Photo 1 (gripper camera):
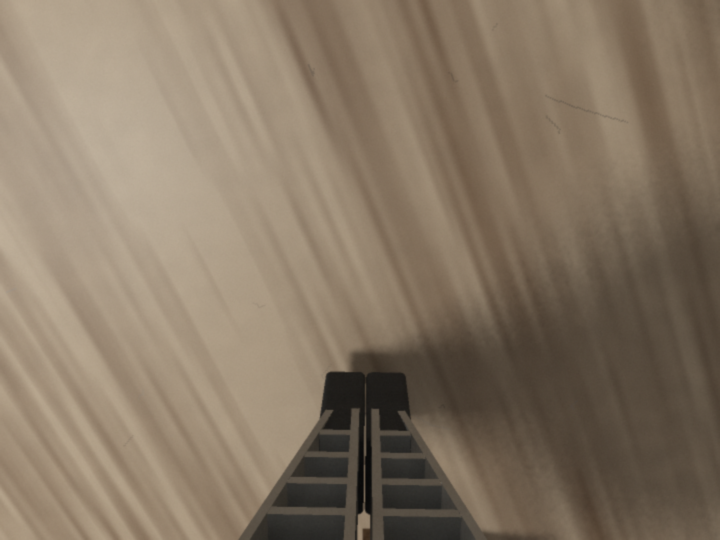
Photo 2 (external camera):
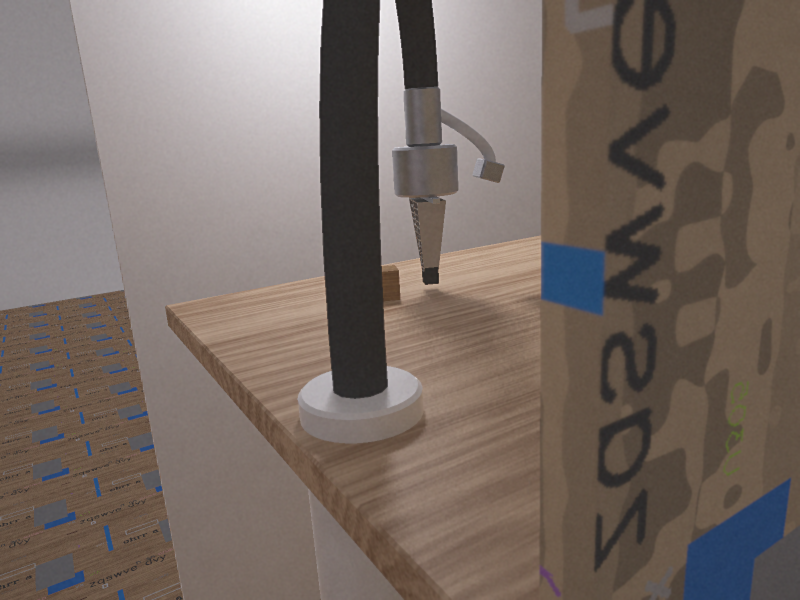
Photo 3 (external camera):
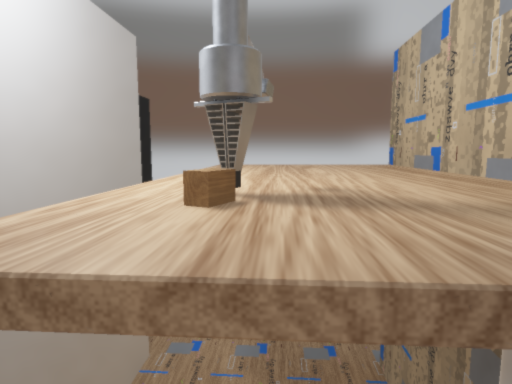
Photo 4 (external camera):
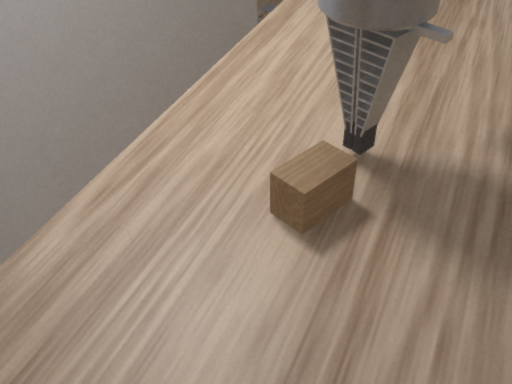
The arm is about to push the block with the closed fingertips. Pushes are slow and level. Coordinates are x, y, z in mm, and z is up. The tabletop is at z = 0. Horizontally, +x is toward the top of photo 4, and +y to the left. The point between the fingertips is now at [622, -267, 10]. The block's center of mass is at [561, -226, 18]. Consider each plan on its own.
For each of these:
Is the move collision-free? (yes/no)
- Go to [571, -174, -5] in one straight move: no
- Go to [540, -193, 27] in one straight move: no
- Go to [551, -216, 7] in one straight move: no
